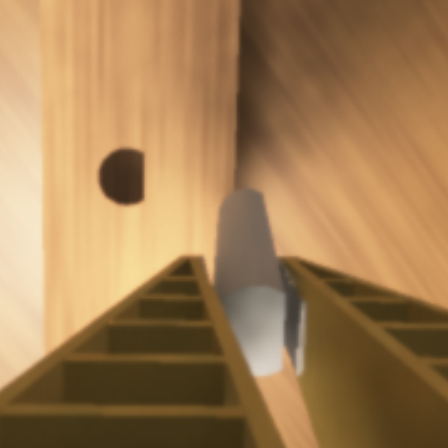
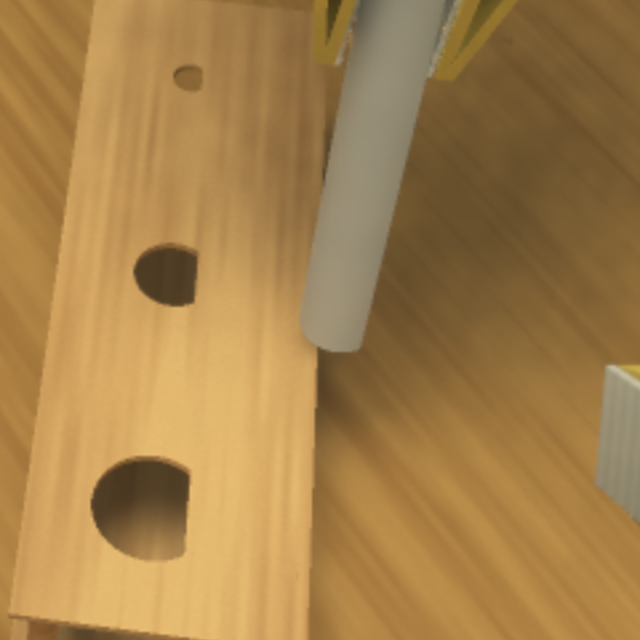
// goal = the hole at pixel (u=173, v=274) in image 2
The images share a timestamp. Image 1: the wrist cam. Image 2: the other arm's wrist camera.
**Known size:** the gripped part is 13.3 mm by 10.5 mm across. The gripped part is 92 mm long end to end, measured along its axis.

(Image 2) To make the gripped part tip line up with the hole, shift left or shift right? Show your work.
Tip at (338, 320), hole at (173, 274)
Gap along the axis ≈ 3.5 mm
Pushed straight in, it lands at (334, 332)
Its miss has a component of 170.2 px right
Scale that way ≈ 5.81 px/mm
Offset = 170.2 / 5.81 = 29.3 mm
=> Left
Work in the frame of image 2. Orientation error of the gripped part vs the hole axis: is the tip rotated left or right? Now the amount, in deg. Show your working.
Tip at (338, 320)
50 mm back along its center line: (382, 119)
If it were straight, that would be at (402, 122)
The difference has a component of 19.5 px left
At about 6.89 px/mm, that's 19.5 / 6.89 = 2.8 mm
Its back end leans asin(2.8 / 50) = 3° that way, so its tip points right
=> Right, 3°
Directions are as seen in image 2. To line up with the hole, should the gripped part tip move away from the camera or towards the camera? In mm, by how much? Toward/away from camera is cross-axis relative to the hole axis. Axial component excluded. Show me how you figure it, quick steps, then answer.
Tip at (338, 320), hole at (173, 274)
Gap along the axis ≈ 3.5 mm
Pushed straight in, it lands at (334, 332)
Its miss has a component of 18.5 px towards the camera
Scale that way ≈ 4.57 px/mm
Offset = 18.5 / 4.57 = 4.0 mm
=> Away, 4.0 mm
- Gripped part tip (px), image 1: (245, 216)
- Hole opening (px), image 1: (126, 177)
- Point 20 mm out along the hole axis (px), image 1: (122, 190)
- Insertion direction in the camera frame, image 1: [0.03, -0.22, 0.98]
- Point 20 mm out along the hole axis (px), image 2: (187, 201)
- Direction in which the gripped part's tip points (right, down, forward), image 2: [0.03, 0.58, 0.81]
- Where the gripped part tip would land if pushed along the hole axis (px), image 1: (244, 213)
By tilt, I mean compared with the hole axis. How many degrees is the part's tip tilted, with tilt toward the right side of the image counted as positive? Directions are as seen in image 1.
3°
